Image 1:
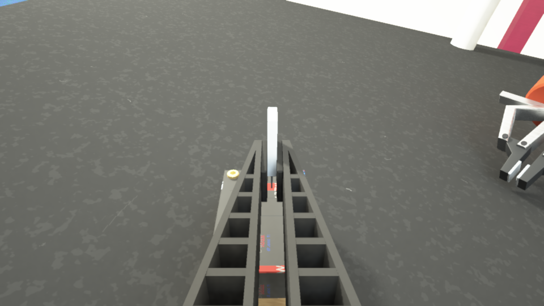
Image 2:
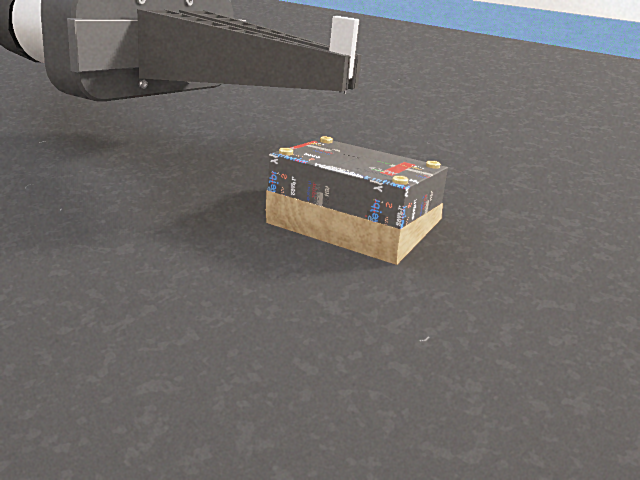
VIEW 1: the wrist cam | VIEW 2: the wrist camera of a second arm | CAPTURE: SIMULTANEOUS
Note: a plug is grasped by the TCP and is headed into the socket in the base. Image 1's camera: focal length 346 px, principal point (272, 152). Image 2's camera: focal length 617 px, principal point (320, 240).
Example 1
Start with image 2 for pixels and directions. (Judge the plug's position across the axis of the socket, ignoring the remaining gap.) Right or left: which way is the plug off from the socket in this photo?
It's off to the left.

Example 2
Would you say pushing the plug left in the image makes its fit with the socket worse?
Yes

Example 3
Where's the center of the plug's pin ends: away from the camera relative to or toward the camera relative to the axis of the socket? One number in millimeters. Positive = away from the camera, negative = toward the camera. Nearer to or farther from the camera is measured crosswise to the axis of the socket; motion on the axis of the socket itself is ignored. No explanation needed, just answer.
-3.0
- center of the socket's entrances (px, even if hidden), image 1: (257, 221)
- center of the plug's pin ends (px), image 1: (271, 182)
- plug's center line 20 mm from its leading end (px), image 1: (272, 141)
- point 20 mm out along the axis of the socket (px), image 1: (256, 190)
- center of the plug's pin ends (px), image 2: (337, 91)
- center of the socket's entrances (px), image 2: (350, 156)
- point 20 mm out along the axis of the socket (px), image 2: (355, 114)
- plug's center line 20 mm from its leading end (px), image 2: (342, 46)
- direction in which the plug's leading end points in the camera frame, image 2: [-0.10, 0.91, 0.40]
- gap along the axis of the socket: 30.1 mm
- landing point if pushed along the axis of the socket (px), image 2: (331, 155)
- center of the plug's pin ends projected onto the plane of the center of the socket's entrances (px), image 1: (271, 231)
